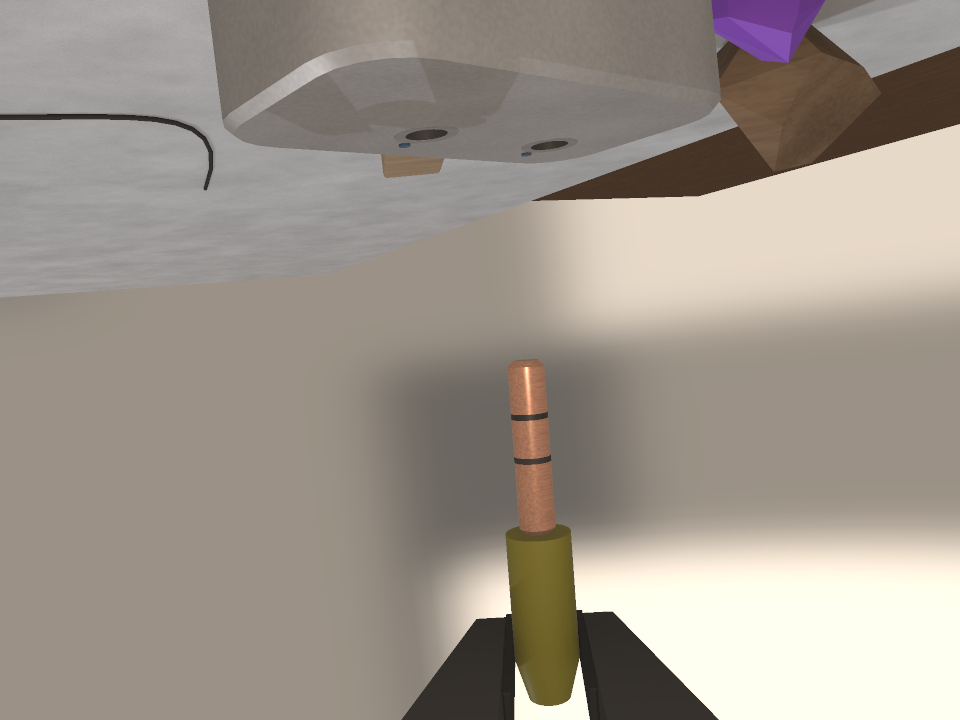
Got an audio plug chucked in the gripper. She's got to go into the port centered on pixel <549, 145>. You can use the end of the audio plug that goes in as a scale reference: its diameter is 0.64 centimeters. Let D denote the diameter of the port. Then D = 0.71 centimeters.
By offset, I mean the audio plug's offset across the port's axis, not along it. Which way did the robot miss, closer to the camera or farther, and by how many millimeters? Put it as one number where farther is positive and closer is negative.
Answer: -16.7 mm
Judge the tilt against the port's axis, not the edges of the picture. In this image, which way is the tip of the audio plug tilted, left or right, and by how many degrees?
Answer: Right, 2 degrees
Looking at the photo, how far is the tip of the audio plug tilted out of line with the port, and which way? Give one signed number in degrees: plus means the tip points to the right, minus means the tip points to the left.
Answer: 2°
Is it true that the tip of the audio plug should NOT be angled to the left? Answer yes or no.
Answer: no
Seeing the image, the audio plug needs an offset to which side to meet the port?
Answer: The right
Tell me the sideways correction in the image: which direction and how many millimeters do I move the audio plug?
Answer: Right, 8.5 mm
